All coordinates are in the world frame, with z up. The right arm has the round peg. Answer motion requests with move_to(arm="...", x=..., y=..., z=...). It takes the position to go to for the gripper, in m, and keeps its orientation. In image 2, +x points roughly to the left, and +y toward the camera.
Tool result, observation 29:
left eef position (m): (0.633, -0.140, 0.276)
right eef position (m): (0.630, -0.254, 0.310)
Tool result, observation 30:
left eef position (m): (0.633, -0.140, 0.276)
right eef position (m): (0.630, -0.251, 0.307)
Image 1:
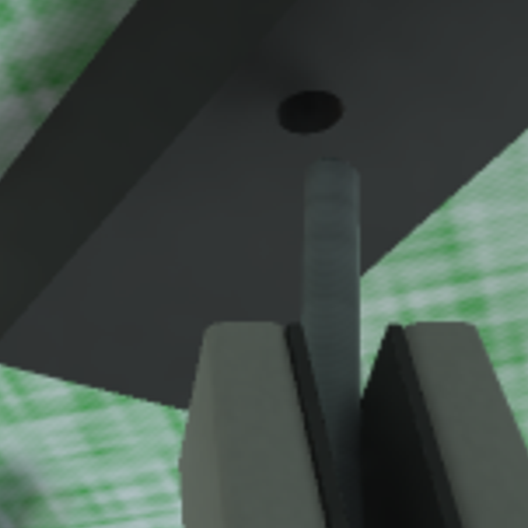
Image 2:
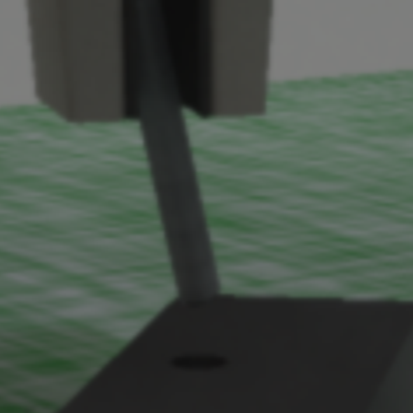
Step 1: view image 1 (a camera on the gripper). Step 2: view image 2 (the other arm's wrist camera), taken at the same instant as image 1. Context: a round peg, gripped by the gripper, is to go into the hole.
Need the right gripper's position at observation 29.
(0.630, -0.254, 0.310)
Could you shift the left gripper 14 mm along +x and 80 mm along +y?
move_to(arm="left", x=0.647, y=-0.060, z=0.276)
